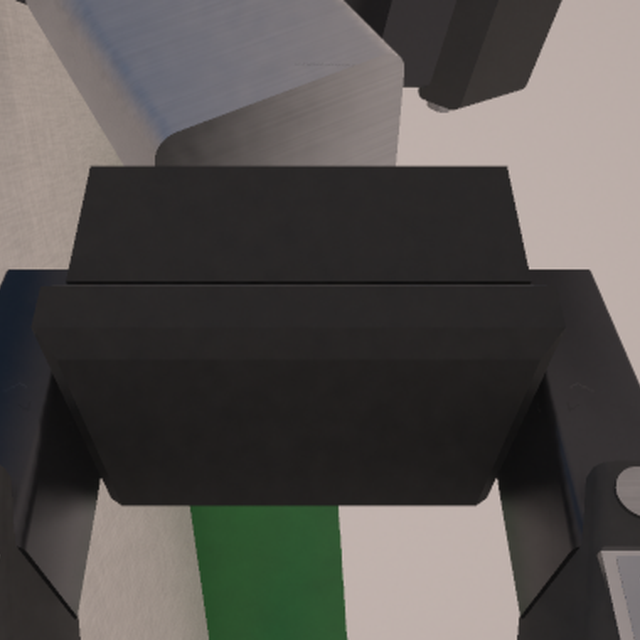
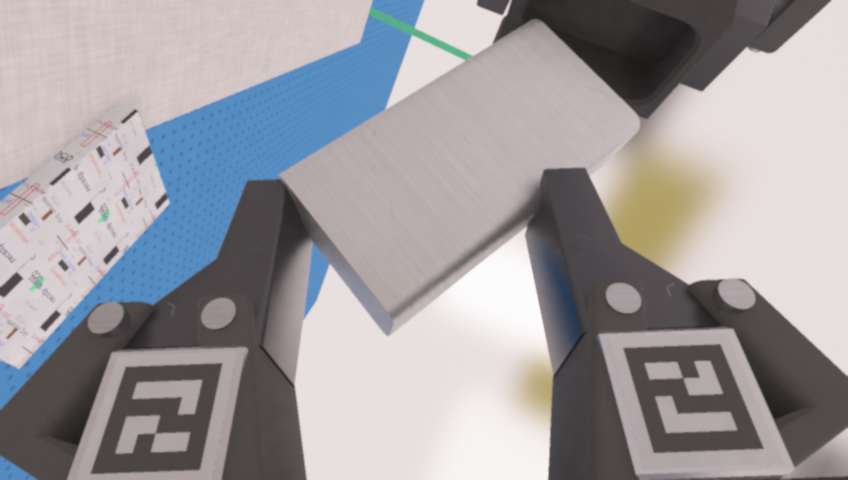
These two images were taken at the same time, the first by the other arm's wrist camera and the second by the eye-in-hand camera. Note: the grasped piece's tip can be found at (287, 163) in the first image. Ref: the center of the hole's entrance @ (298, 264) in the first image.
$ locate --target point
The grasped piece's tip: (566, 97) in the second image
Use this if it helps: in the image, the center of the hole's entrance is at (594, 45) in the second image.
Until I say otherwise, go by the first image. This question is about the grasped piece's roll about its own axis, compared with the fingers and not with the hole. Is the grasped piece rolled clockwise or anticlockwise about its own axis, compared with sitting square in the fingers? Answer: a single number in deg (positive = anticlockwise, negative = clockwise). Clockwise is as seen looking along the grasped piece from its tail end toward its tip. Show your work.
Across its tip, its midline runs from (166, 211) to (400, 119)
Square in the fingers, that would run from (163, 188) to (395, 141)
So it's rolled about 12° clockwise
Answer: -12
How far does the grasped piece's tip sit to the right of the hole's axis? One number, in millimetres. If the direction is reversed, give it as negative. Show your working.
Tip at (287, 163), hole at (298, 264)
Gap along the axis ≈ 13.6 mm
Pushed straight in, it lands at (286, 245)
Its miss has a component of 12.6 px to the left
Scale that way ≈ 8.71 px/mm
Offset = 12.6 / 8.71 = 1.4 mm
Answer: -1.4
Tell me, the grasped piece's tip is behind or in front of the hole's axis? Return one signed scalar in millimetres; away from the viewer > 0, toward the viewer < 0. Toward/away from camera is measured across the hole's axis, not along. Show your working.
Tip at (287, 163), hole at (298, 264)
Gap along the axis ≈ 13.6 mm
Pushed straight in, it lands at (286, 245)
Its miss has a component of 19.7 px toward the viewer
Scale that way ≈ 6.08 px/mm
Offset = 19.7 / 6.08 = 3.2 mm
Answer: -3.2
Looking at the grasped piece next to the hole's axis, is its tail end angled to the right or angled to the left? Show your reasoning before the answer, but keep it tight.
Tip at (287, 163)
30 mm back along its center line: (188, 35)
If it were straight, that would be at (289, 21)
The difference has a component of 99.4 px to the left
At about 7.06 px/mm, that's 99.4 / 7.06 = 14.1 mm
Its tail end leans asin(14.1 / 30) = 28° that way, so its tip points to the right
Answer: Left
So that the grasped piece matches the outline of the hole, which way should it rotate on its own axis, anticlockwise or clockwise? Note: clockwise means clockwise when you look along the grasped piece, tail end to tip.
Anticlockwise
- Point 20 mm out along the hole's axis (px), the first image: (299, 150)
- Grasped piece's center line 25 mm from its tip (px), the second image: (483, 156)
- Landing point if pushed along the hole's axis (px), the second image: (582, 54)
